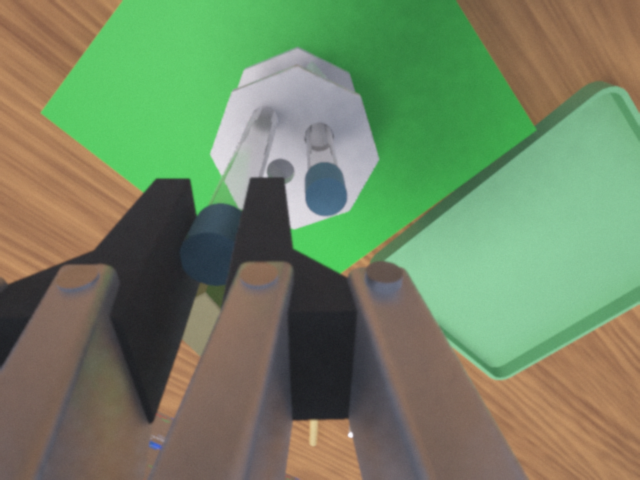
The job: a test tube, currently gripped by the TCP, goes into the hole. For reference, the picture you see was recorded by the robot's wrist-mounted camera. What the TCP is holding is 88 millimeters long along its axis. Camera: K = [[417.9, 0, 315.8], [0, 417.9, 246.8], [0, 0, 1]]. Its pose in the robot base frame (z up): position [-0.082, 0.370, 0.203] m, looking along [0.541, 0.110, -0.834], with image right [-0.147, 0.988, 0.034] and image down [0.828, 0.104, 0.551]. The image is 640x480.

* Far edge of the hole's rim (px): (278, 184)
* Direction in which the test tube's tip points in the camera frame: [0.00, -0.54, 0.84]
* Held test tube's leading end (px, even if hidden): (264, 119)
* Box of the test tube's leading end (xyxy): [252, 107, 276, 131]

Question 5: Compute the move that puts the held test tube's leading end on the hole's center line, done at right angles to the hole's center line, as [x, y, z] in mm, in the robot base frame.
[19.2, 7.5, 0.0]

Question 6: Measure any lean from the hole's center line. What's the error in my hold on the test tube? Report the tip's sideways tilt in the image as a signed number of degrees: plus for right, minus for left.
2°

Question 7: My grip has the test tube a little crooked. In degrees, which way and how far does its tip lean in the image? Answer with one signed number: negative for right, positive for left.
-2°

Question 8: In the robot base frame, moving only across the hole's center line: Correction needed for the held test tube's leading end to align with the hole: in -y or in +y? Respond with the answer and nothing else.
+y

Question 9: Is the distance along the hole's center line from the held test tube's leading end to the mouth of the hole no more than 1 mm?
Yes

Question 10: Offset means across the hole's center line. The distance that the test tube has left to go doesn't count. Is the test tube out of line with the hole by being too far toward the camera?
Yes
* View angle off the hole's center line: 23°
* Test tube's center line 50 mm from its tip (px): (243, 175)

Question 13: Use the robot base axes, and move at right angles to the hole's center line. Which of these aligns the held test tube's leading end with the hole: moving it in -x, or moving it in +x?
+x
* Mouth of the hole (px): (280, 172)
